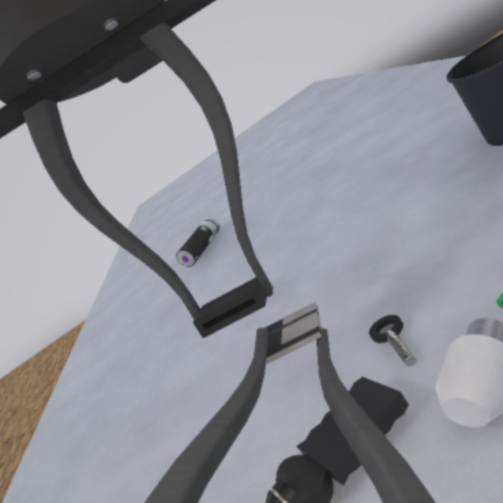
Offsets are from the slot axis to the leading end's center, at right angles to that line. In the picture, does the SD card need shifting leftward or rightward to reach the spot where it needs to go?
It needs shifting leftward.

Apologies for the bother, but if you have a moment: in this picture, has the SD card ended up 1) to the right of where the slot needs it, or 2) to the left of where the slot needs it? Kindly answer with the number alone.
1

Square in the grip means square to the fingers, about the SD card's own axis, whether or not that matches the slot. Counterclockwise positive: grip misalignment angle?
+28.7°

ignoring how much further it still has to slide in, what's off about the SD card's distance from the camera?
it's too close
